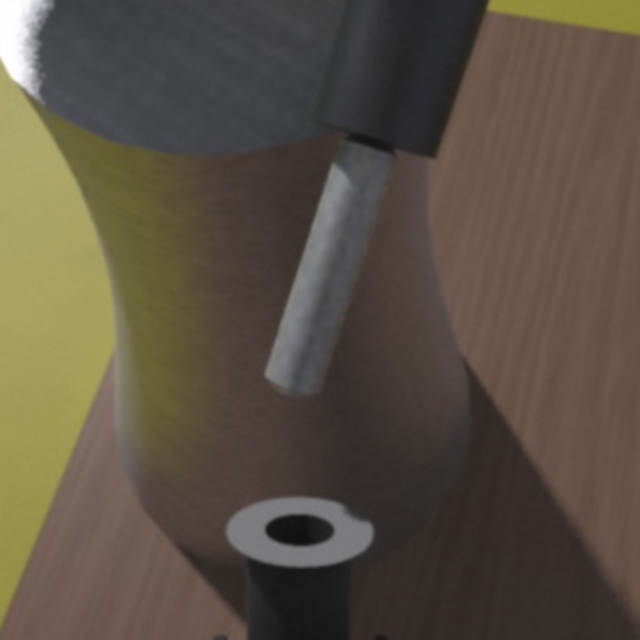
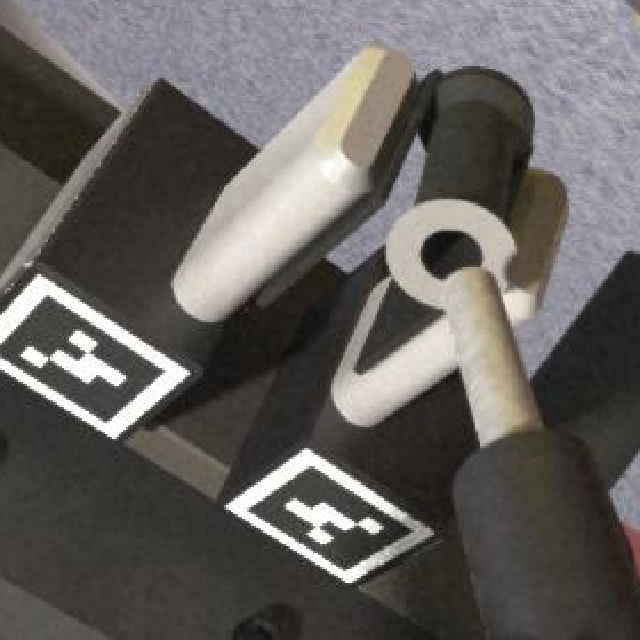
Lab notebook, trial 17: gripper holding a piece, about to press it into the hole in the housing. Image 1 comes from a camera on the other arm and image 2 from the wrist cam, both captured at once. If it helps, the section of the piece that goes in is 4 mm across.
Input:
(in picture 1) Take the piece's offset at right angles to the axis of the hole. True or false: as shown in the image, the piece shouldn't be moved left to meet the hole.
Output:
True
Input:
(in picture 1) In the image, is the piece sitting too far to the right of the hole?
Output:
No
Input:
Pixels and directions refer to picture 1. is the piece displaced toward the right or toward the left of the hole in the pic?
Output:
toward the left
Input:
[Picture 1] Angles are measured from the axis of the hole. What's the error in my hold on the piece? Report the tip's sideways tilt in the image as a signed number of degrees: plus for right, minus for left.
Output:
-17°
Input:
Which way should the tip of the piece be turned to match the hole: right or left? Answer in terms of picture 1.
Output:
Right
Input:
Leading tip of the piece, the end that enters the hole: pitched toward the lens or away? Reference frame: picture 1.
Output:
Toward the lens
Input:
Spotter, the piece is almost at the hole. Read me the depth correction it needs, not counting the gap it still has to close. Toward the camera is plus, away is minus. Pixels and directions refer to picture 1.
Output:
+4 mm
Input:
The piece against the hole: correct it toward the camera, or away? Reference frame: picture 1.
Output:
toward the camera
